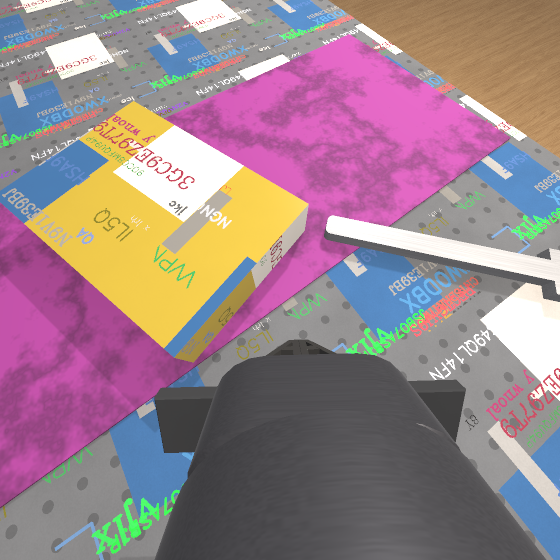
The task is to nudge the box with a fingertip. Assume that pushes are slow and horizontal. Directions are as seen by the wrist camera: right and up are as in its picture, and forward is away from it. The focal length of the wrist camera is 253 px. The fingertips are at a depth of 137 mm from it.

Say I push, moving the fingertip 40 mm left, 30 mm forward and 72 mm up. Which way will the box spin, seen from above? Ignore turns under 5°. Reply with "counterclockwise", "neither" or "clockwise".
counterclockwise
